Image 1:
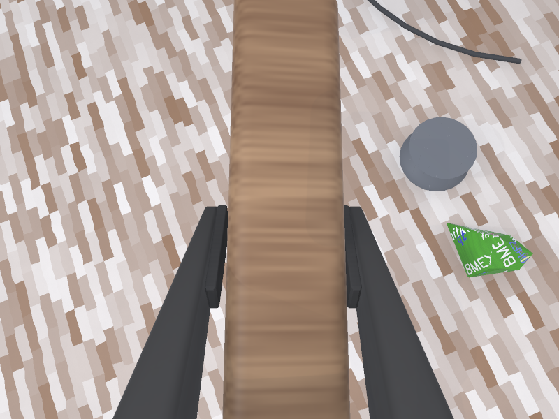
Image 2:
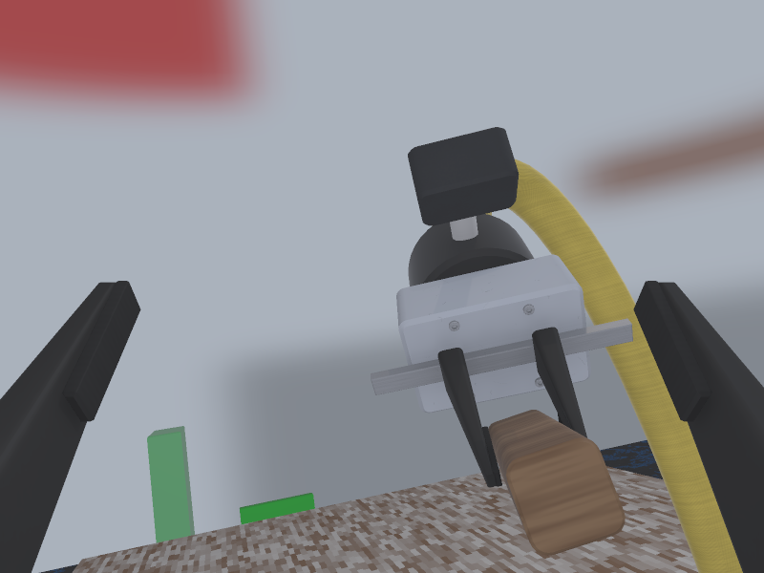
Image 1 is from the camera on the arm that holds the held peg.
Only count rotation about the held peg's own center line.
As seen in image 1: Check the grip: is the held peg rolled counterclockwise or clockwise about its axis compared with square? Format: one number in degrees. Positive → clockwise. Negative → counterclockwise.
+7
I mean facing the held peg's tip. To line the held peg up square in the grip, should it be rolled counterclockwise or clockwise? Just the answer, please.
Clockwise
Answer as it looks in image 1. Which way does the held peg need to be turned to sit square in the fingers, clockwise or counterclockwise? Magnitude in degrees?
7° counterclockwise
